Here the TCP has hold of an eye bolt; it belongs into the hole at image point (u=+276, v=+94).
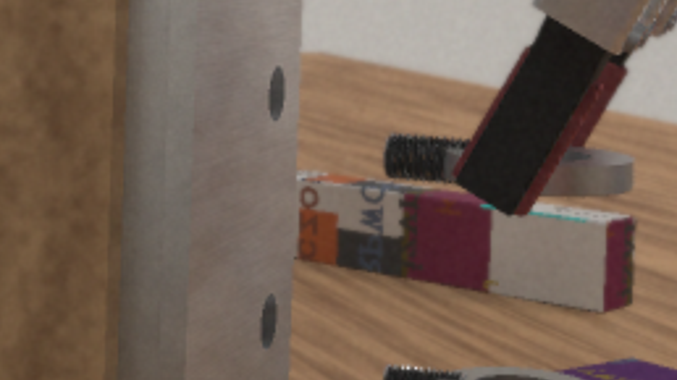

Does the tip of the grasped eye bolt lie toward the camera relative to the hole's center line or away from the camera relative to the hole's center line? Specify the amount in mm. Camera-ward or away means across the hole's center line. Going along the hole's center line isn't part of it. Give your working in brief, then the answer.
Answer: Tip at x=390, y=155, hole at x=276, y=94
Gap along the axis ≈ 14.0 mm
Pushed straight in, it lands at x=309, y=149
Its miss has a component of 36.1 px away from the camera
Scale that way ≈ 1.63 px/mm
Offset = 36.1 / 1.63 = 22.1 mm
Answer: 22.1 mm away
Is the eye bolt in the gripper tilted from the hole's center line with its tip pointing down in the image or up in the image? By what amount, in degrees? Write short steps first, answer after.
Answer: Tip at x=390, y=155
30 mm back along its center line: x=567, y=171
If it were straight, that would be at x=570, y=168
The difference has a component of 2.7 px down in the image
At about 6.18 px/mm, that's 2.7 / 6.18 = 0.4 mm
Its rear end leans asin(0.4 / 30) = 1° that way, so its tip points up in the image
Answer: 1° up
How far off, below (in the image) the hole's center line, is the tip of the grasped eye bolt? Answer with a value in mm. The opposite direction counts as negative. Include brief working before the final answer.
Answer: Tip at x=390, y=155, hole at x=276, y=94
Gap along the axis ≈ 14.0 mm
Pushed straight in, it lands at x=309, y=149
Its miss has a component of 53.6 px down in the image
Scale that way ≈ 6.11 px/mm
Offset = 53.6 / 6.11 = 8.8 mm
Answer: +8.8
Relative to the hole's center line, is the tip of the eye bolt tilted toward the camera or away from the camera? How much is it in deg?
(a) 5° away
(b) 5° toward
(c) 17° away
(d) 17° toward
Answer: a
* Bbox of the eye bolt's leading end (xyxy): [382, 132, 397, 178]
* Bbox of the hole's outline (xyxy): [268, 66, 284, 121]
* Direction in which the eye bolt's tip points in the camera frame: [-0.93, -0.06, 0.37]
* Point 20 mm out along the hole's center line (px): x=400, y=101
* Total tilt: 6°
